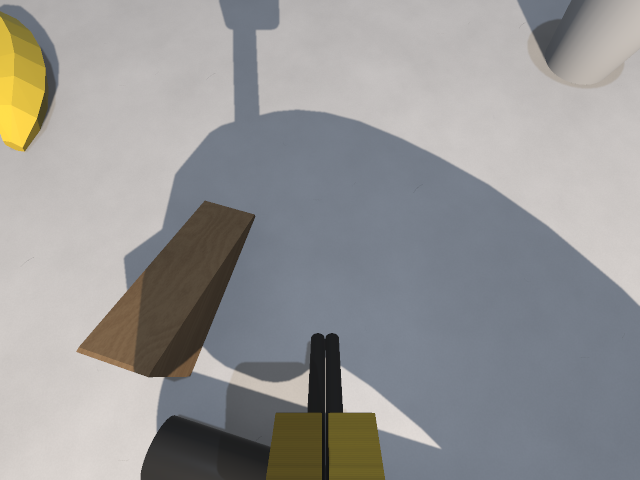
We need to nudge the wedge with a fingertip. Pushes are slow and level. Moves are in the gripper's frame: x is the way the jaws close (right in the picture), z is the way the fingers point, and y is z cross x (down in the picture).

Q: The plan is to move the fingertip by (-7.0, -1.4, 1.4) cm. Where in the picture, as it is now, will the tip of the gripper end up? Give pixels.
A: (187, 300)

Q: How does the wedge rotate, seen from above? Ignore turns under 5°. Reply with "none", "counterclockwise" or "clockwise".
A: none

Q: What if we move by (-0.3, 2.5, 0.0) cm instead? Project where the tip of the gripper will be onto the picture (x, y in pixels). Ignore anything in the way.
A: (319, 377)
